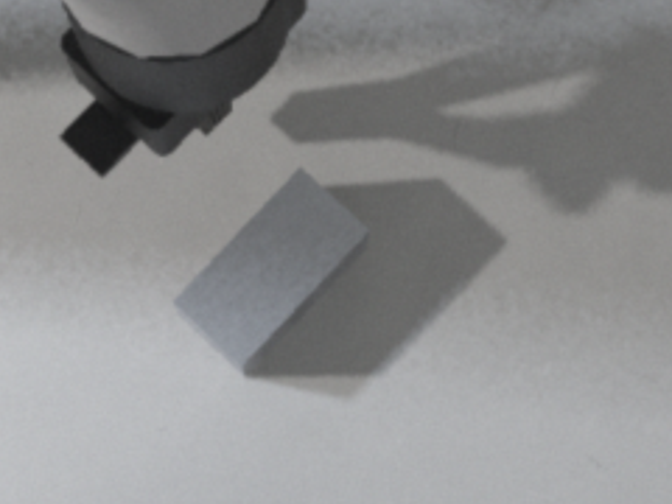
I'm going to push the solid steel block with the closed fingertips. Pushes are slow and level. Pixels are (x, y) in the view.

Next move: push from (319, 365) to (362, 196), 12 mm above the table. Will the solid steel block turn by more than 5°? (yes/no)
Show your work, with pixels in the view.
In the view, it goes mostly up.
The center of mass is at (272, 274).
The push's line passes right of the center of mass.
Pushing up, right of the center of mass, turns it counterclockwise.
Answer: yes
